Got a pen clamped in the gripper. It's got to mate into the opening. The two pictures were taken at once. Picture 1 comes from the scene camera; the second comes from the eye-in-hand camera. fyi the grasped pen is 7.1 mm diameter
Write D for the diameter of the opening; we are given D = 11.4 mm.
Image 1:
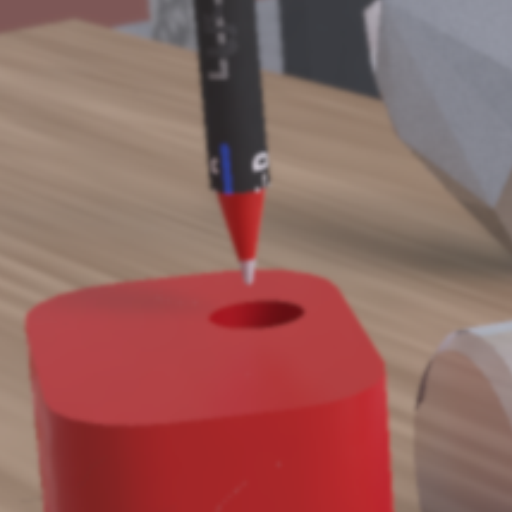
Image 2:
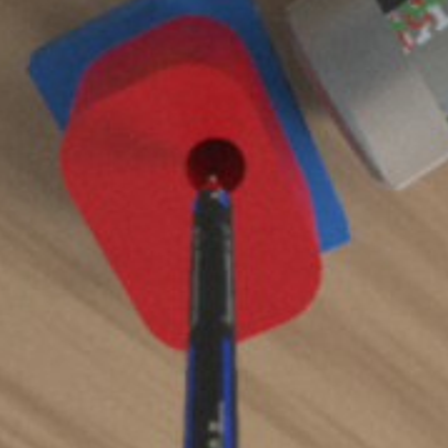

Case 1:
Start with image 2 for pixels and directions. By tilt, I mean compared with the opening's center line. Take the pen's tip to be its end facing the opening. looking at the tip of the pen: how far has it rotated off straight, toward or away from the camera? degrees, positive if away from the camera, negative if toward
-2°
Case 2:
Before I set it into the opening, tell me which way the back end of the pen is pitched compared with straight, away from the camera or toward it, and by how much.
Away from the camera by 2°
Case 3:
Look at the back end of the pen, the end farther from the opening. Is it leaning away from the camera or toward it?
Away
